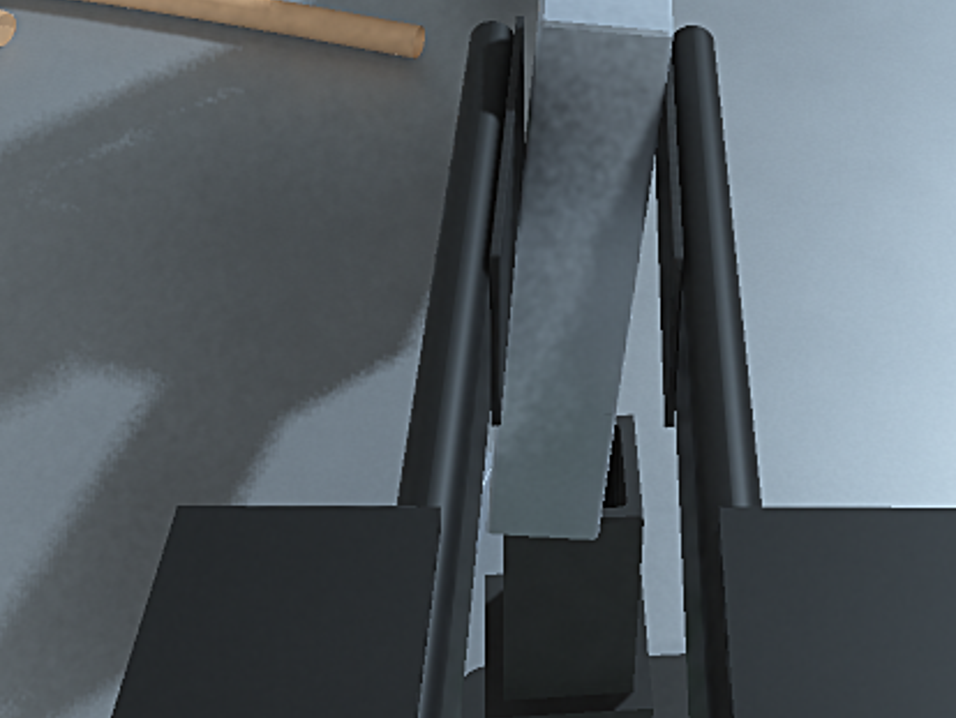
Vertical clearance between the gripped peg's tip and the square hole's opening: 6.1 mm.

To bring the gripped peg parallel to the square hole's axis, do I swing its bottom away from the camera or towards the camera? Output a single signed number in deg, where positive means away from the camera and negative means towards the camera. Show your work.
Bottom at (543, 495)
50 mm back along its center line: (598, 59)
If it were straight, that would be at (551, 69)
The difference has a component of 12.6 px away from the camera
At about 7.27 px/mm, that's 12.6 / 7.27 = 1.7 mm
Its top leans asin(1.7 / 50) = 2° that way, so its bottom points towards the camera
So: 2
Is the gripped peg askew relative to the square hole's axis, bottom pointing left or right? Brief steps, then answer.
Bottom at (543, 495)
50 mm back along its center line: (598, 59)
If it were straight, that would be at (551, 69)
The difference has a component of 47.6 px right
At about 12.41 px/mm, that's 47.6 / 12.41 = 3.8 mm
Its top leans asin(3.8 / 50) = 4° that way, so its bottom points left
So: left
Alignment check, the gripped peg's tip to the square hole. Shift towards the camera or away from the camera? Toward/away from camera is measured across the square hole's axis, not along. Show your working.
Bottom at (543, 495), square hole at (571, 466)
Gap along the axis ≈ 6.1 mm
Pushed straight in, it lands at (543, 538)
Its miss has a component of 71.2 px towards the camera
Scale that way ≈ 8.2 px/mm
Offset = 71.2 / 8.2 = 8.7 mm
So: away
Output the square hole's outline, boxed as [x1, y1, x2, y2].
[518, 424, 627, 512]
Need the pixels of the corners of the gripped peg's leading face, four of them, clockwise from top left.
(492, 450), (598, 456), (597, 542), (485, 536)
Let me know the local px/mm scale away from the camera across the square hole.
7.8
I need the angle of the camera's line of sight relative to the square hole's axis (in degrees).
41°
